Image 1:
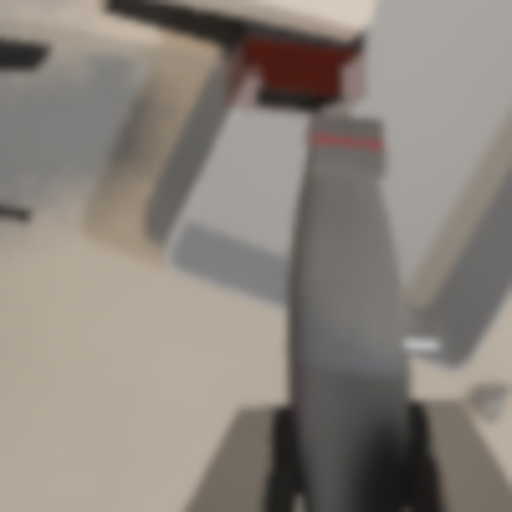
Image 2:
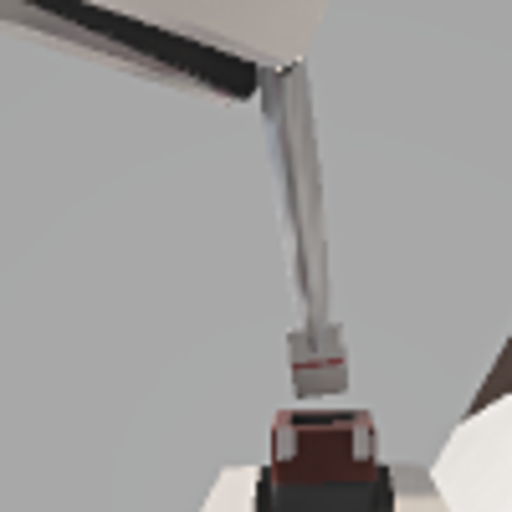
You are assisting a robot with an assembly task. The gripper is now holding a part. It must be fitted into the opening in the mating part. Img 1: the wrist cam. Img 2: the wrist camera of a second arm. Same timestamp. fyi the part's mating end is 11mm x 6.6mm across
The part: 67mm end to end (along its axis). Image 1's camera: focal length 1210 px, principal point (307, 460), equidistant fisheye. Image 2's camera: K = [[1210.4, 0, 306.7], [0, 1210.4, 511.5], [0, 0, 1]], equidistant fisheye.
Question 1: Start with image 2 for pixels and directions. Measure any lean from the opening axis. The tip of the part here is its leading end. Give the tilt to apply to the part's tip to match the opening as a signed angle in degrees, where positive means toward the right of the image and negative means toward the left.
-6°
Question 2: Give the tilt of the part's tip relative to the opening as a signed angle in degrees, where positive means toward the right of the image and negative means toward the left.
+6°
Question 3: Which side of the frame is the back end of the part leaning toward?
Left
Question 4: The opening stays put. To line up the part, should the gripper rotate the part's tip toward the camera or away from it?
Rotate the tip 2° away from the camera.
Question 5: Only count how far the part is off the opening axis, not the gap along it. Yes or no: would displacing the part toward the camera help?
Yes
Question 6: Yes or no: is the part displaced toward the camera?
No
